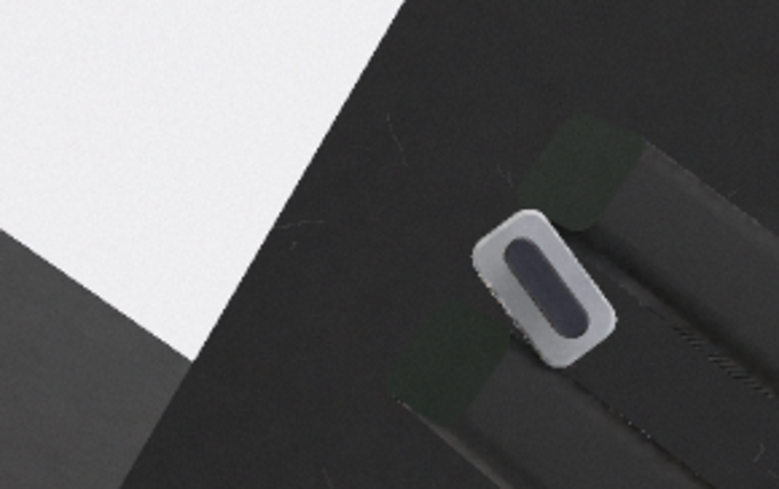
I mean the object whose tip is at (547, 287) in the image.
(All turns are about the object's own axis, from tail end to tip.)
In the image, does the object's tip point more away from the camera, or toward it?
Toward
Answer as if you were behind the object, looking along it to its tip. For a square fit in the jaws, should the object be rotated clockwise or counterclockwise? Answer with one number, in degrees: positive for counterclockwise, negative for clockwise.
-18.7
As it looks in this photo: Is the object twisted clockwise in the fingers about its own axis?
Yes
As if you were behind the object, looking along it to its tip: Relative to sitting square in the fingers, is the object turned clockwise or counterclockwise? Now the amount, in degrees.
Counterclockwise, 18.7°
